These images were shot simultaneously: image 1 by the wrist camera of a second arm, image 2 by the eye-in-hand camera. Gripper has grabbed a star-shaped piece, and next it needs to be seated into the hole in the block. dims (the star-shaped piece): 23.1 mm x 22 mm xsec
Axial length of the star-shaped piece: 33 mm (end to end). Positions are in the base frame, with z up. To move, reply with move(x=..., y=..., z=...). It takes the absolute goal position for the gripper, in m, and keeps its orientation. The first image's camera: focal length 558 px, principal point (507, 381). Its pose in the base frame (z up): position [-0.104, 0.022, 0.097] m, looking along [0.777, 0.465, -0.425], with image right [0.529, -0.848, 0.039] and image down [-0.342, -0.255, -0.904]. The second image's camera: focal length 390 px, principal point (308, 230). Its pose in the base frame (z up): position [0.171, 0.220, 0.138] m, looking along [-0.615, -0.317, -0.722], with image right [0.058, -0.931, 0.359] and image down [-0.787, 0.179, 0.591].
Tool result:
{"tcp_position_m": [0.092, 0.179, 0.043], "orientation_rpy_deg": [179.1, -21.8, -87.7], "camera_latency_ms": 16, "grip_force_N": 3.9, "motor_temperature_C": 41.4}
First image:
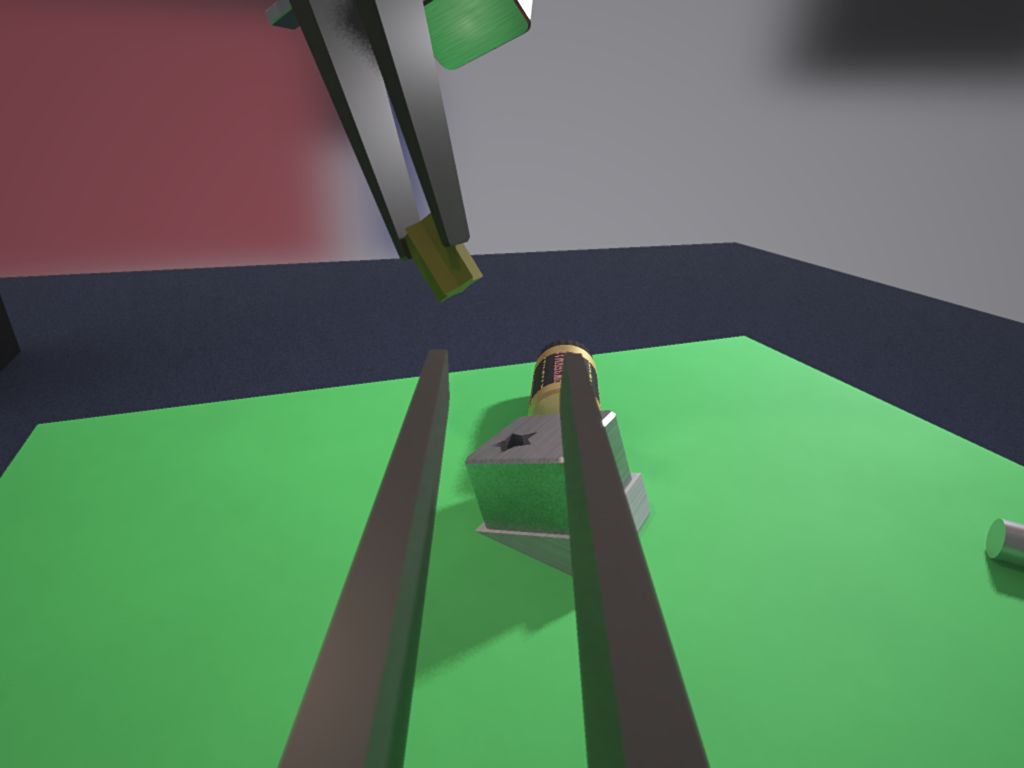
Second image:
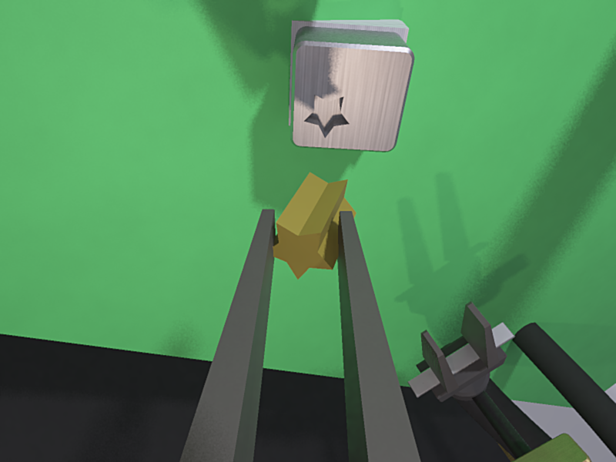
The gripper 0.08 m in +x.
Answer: move(x=0.172, y=0.179, z=0.043)

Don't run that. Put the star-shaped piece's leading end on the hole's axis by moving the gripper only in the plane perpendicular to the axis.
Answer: move(x=0.094, y=0.177, z=0.044)
